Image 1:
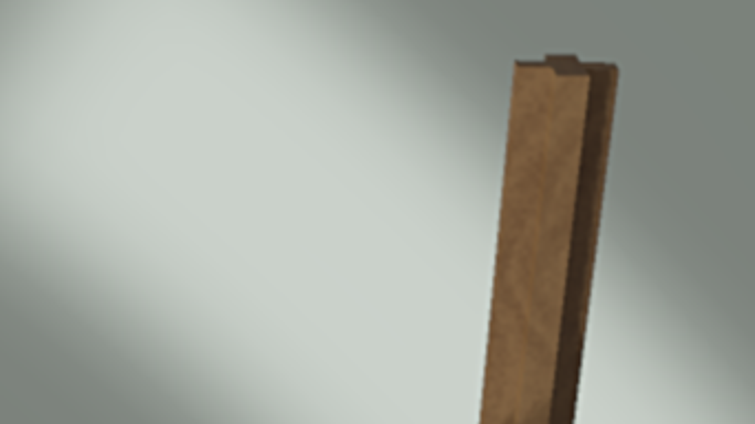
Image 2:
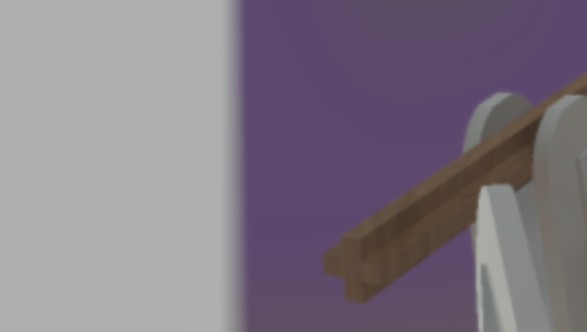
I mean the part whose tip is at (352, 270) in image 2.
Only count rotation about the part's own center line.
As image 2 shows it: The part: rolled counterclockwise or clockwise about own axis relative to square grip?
Clockwise
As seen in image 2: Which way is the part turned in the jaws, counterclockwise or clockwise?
Clockwise
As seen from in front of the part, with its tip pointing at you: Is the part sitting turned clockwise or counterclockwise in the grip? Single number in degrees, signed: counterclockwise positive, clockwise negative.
-6
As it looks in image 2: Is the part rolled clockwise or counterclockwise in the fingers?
Clockwise
